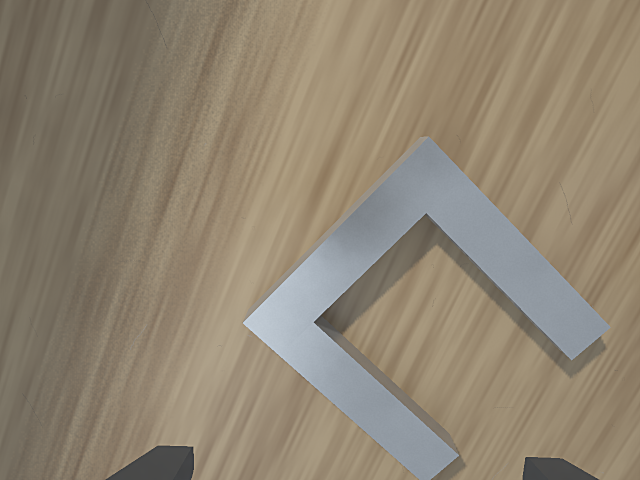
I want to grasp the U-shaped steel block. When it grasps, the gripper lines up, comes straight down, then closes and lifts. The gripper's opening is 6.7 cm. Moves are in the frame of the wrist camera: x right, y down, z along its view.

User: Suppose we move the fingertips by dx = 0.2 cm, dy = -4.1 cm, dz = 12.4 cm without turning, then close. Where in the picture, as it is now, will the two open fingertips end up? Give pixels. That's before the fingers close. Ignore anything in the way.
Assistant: [271, 246] and [412, 251]

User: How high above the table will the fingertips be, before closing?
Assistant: 0.8 cm

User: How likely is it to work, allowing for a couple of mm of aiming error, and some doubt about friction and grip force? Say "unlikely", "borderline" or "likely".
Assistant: unlikely

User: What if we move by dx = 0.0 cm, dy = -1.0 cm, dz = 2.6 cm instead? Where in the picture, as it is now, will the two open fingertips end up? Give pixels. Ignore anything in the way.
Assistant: [221, 370] and [479, 378]

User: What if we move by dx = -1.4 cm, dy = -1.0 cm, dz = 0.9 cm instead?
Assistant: [140, 393] and [442, 403]

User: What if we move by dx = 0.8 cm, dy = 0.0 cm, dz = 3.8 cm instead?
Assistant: [258, 394] and [492, 401]

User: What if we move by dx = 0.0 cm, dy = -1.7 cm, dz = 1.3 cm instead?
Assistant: [209, 354] and [498, 364]
